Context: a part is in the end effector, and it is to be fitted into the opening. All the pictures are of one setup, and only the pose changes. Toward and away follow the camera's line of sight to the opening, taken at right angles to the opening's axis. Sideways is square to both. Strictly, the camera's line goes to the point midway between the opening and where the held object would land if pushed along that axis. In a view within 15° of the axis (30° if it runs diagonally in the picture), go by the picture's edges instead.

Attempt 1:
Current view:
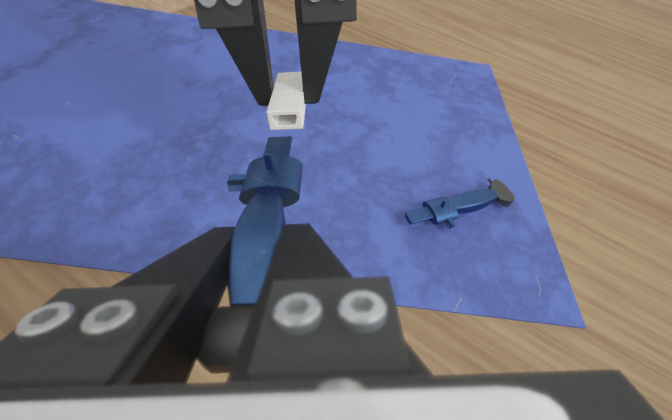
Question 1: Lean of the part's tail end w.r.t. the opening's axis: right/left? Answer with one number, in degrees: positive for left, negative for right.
0
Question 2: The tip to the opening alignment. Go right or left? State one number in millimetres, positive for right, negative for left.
0.0
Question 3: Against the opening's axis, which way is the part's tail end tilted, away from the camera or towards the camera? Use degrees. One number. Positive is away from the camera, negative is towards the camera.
0
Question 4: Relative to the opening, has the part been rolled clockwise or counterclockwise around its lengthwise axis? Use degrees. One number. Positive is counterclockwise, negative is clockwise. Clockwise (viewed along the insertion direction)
0
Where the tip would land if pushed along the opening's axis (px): [284, 120]

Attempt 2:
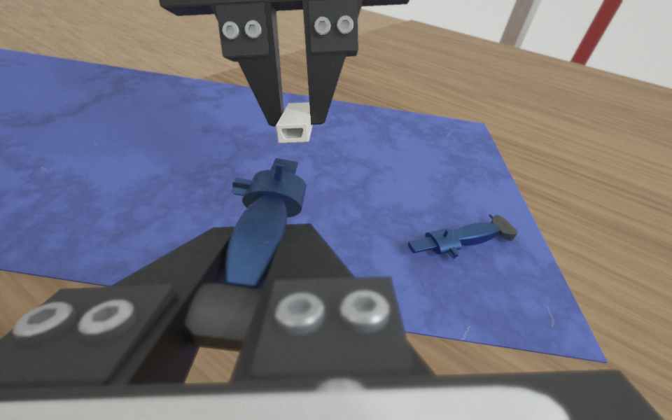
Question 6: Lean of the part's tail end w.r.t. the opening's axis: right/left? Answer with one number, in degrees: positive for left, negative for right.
0
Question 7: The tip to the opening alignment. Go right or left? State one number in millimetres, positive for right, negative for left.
-1.7
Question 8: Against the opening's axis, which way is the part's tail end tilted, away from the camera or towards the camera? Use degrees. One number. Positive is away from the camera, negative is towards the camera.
0
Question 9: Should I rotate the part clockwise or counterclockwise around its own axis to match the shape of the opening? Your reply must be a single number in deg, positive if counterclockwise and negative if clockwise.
13
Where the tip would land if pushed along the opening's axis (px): [293, 144]

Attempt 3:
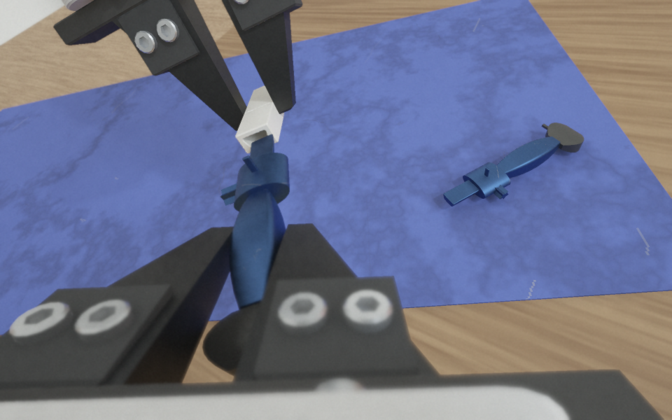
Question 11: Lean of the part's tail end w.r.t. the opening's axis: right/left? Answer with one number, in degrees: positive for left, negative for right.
-6
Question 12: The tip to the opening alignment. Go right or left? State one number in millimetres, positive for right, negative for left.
-2.3
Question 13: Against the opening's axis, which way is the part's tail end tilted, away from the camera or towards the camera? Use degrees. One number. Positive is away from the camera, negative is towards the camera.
-3
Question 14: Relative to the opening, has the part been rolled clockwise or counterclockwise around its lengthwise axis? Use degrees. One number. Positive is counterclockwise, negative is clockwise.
-1
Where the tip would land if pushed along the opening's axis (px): [264, 140]

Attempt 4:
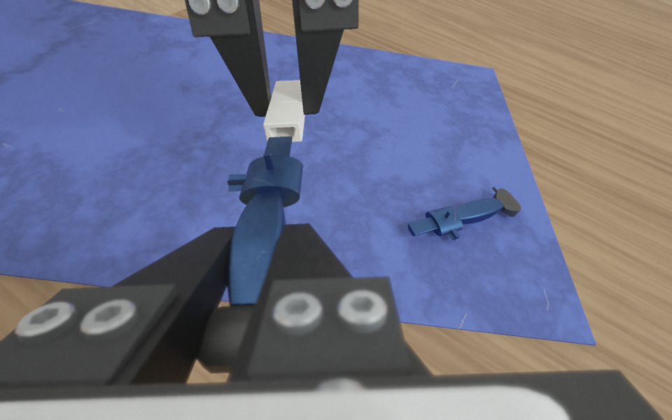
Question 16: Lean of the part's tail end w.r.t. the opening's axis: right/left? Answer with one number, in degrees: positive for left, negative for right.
0
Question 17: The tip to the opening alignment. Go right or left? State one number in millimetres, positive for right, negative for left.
0.0
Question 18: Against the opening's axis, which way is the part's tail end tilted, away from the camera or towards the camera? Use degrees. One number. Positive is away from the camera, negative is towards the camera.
0
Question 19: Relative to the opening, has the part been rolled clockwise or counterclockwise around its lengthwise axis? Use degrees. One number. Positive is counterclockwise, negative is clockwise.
0
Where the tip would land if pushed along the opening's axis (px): [282, 132]

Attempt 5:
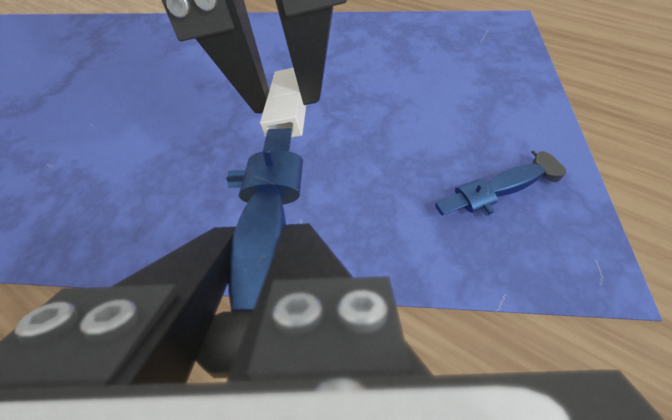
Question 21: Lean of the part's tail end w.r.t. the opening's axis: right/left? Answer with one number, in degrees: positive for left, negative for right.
-1
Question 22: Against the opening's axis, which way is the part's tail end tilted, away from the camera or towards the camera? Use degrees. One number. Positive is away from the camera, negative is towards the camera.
0
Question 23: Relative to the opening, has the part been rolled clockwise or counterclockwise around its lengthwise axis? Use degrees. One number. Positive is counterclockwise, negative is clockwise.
-9
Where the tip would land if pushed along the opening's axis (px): [281, 130]

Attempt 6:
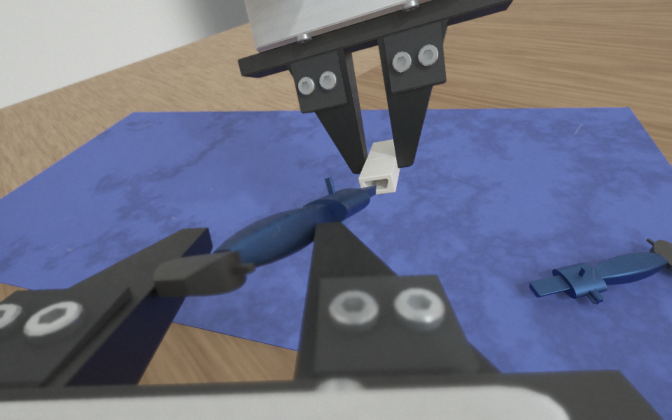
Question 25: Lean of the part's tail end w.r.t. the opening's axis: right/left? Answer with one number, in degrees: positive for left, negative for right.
20
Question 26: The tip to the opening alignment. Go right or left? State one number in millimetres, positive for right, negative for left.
2.2
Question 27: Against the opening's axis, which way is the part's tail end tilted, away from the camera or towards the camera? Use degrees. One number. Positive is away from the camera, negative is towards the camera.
-9
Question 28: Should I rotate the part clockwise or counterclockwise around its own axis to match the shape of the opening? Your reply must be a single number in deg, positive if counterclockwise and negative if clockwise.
-8
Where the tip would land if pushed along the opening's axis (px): [370, 183]

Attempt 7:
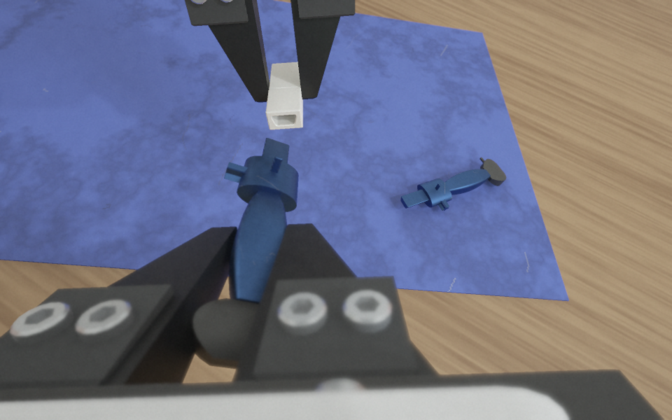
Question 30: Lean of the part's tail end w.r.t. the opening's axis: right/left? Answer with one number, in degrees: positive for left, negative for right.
2
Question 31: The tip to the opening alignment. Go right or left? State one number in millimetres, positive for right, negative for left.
1.9
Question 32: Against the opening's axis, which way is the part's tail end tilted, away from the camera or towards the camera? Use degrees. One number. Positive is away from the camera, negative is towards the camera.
-8
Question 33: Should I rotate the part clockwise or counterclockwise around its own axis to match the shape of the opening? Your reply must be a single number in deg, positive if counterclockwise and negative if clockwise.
25
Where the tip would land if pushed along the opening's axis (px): [278, 122]
